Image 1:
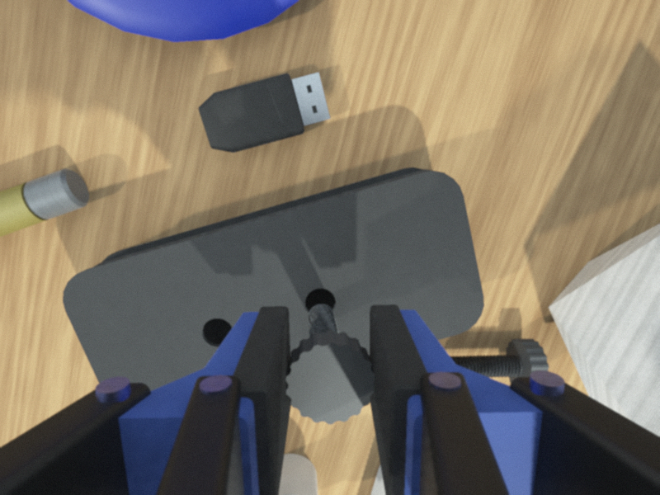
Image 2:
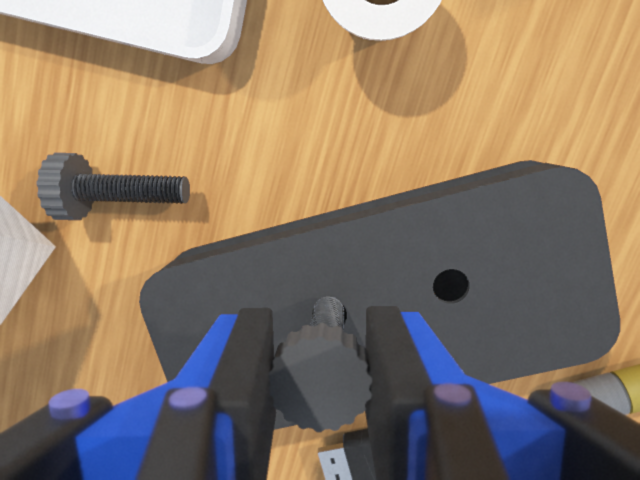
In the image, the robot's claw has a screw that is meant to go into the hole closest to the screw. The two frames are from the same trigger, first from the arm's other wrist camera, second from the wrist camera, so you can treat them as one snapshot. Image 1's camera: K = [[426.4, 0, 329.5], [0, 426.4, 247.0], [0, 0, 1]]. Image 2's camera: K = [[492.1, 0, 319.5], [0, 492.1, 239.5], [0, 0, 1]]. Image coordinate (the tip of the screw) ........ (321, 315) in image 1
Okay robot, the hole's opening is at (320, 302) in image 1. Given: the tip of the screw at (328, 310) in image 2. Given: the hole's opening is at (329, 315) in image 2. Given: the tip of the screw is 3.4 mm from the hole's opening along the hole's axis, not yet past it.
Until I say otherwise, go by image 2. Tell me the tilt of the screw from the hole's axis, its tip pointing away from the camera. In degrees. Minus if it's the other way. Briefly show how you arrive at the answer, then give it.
If it were straight, the screw would be seen about 21° from end-on
It's seen about 21° from end-on
Its tail end leans 21 - 21 = 0°
Answer: 0
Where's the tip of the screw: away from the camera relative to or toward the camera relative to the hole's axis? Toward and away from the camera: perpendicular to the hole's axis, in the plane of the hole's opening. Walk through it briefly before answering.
Image 2: tip at (328, 310), hole at (329, 315)
Image 1: tip at (321, 315), hole at (320, 302)
Let g be the gap along the axis, d the offset away from image 2's camera, and s the offset to the right in image 2
s ≈ -0.4 mm
In image 2 it looks -1.3 mm out along the axis: 0.38 g + 0.93 d = -1.3
In image 1 it looks 3.8 mm out along the axis: 0.36 g - 0.91 d - 0.22 s = 3.8
Solving: g = 3.3 mm, d = -2.8 mm
Answer: Toward
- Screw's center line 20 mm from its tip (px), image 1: (325, 346)
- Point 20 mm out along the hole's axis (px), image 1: (324, 330)
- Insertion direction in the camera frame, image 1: [-0.07, -0.23, 0.97]
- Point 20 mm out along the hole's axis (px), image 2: (325, 349)
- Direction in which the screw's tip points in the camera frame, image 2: [0.06, -0.23, 0.97]
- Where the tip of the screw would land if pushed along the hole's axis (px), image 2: (329, 305)
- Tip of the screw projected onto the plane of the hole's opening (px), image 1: (320, 311)
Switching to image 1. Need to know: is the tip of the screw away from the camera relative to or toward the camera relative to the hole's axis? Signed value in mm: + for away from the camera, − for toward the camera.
2.8
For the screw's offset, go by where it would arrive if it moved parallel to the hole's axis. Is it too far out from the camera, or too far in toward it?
Too far out from the camera, 2.8 mm.
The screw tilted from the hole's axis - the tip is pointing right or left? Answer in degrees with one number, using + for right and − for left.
0
